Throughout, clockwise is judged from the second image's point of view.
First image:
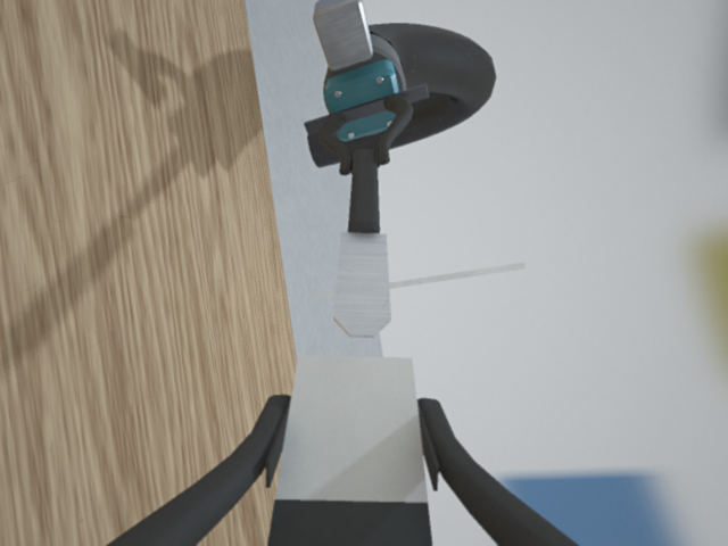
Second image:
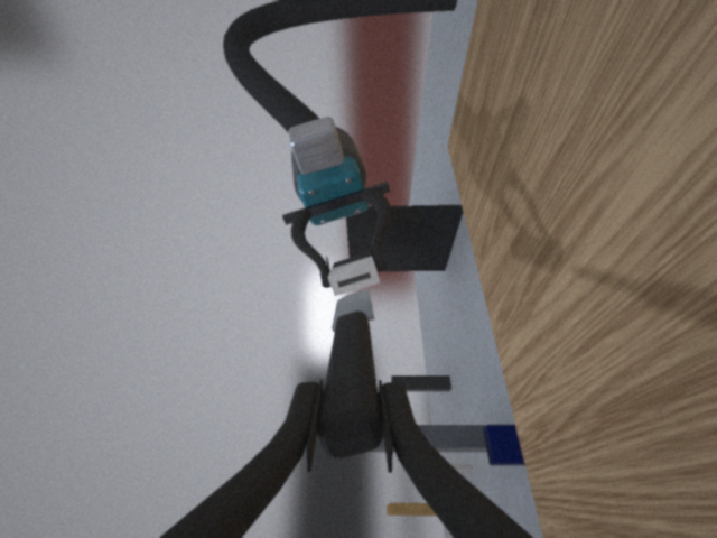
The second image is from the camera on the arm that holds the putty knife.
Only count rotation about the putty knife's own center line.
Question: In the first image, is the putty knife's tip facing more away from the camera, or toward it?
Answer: Toward

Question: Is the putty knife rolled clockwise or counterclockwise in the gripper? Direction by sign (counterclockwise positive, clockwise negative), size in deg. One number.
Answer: 18

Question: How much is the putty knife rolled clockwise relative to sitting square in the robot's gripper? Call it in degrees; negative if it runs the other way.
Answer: -18
